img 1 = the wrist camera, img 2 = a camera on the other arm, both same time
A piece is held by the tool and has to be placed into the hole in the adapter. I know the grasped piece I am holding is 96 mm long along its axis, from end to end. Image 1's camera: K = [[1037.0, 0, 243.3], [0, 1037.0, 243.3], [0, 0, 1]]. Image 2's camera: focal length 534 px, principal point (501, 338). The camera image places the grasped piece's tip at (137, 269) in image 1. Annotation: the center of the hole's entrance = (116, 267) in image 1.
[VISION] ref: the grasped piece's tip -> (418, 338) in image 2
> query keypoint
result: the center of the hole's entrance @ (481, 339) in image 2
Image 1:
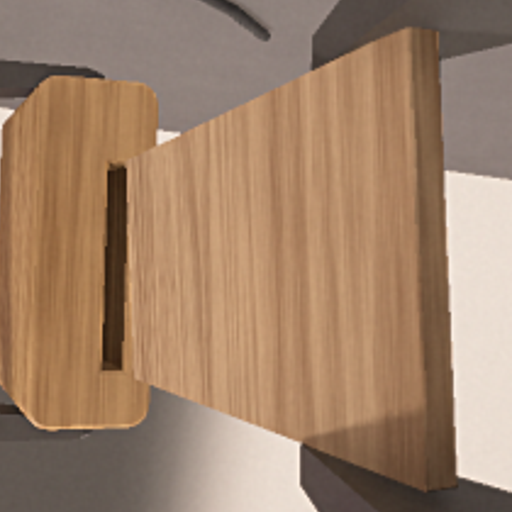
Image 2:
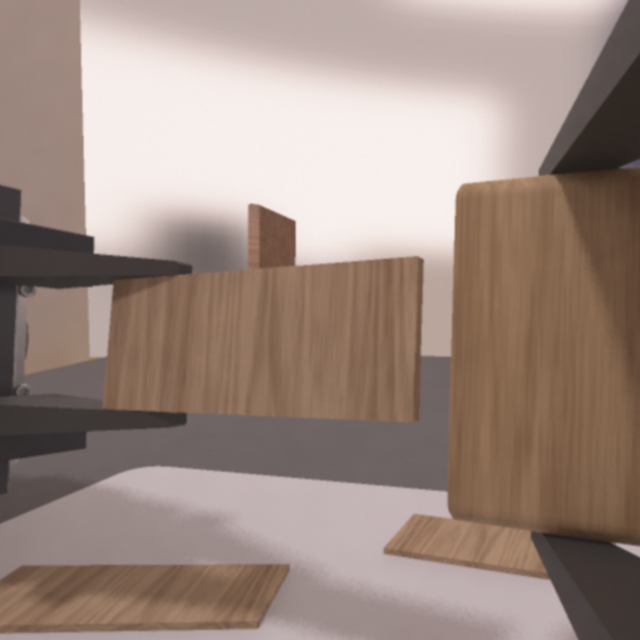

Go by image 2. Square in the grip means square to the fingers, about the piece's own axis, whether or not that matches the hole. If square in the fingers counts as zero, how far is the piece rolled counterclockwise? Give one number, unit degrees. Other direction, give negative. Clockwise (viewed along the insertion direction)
4

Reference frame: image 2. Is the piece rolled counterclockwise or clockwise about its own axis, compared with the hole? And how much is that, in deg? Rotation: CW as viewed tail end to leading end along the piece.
Counterclockwise, 4°

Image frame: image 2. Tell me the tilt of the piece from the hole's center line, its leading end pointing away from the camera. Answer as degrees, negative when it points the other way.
0

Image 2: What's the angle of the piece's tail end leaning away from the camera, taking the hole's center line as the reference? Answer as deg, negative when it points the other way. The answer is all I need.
0

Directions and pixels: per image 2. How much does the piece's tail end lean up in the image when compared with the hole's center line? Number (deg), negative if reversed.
-2

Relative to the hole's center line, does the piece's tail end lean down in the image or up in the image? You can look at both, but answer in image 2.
Down

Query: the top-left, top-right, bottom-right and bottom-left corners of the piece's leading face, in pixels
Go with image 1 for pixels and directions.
(125, 161), (141, 161), (149, 376), (133, 378)

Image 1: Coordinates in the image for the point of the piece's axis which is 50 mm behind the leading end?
(236, 264)

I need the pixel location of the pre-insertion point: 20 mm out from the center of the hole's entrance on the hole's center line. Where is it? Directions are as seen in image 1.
(142, 269)

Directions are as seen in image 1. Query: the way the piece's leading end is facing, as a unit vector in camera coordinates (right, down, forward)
[-0.33, 0.03, 0.94]

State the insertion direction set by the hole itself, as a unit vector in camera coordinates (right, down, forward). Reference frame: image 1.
[-0.33, 0.00, 0.95]

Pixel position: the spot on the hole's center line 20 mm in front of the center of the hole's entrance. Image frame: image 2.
(396, 338)

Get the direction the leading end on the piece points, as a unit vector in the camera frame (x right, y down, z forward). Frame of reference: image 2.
[0.94, -0.02, -0.35]

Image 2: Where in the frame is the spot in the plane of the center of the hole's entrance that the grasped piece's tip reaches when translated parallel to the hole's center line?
(482, 339)

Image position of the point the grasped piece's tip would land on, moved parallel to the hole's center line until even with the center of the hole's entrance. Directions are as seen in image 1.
(118, 267)
